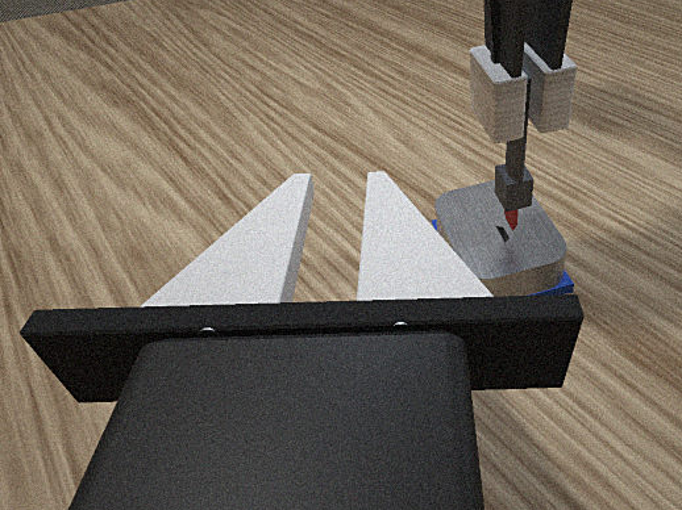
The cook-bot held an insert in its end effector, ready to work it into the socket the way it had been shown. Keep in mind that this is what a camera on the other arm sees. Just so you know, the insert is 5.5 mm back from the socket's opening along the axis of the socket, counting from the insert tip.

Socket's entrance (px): (503, 232)
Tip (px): (511, 224)
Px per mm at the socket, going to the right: 2.3
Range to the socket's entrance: 22.6 cm
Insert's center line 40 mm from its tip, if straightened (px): (513, 145)
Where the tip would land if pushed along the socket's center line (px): (510, 234)
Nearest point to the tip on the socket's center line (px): (503, 223)

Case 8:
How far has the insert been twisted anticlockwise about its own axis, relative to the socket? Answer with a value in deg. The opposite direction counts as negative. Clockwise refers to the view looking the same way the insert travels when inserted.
0

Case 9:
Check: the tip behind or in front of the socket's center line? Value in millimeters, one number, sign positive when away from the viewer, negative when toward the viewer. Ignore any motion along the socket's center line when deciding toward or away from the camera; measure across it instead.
-0.7
